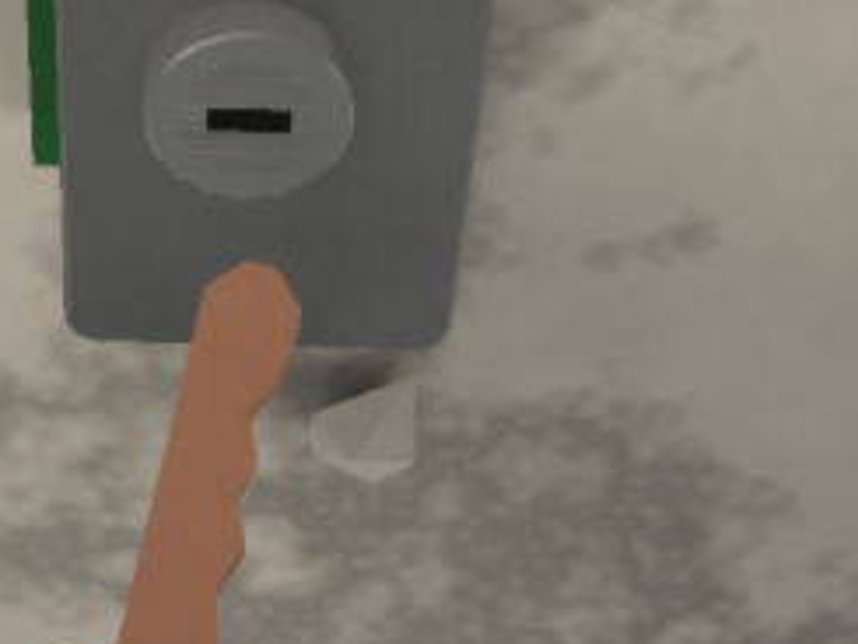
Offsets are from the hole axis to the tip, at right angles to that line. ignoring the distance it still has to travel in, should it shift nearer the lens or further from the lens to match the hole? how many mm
further from the lens, 4 mm
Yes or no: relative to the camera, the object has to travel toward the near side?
No
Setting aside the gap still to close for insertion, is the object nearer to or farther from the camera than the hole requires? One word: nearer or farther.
nearer
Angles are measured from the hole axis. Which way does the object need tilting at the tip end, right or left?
Left
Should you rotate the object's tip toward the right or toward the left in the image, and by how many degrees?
Toward the left, 14.5°
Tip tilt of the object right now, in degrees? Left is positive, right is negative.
-14.5°
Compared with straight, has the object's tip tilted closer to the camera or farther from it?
Closer to the camera.
